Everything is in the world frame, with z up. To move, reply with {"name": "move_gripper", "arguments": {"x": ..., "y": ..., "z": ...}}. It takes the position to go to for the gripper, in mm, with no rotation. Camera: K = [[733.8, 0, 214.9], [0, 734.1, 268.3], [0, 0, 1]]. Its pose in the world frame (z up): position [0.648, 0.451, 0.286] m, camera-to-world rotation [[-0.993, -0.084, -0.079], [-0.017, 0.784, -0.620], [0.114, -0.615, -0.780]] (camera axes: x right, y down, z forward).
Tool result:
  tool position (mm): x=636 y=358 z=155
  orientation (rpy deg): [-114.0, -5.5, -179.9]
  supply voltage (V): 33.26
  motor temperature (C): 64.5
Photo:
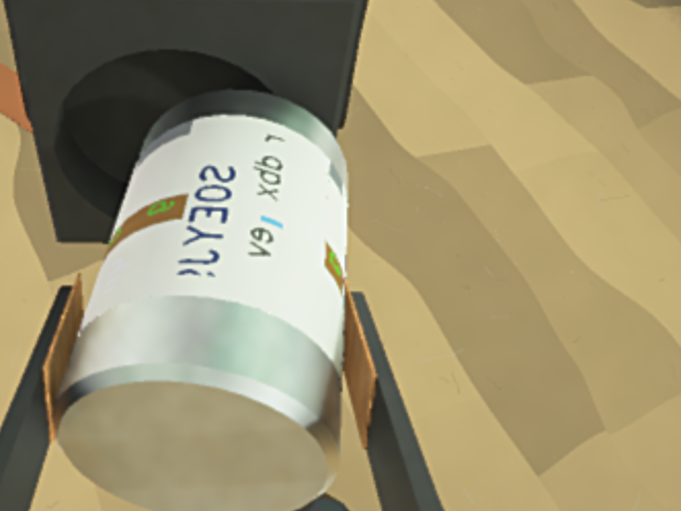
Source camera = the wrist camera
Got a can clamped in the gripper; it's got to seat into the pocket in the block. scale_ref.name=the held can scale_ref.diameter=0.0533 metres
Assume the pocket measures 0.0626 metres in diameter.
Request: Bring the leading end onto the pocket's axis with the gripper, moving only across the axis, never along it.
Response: {"name": "move_gripper", "arguments": {"x": 654, "y": 358, "z": 155}}
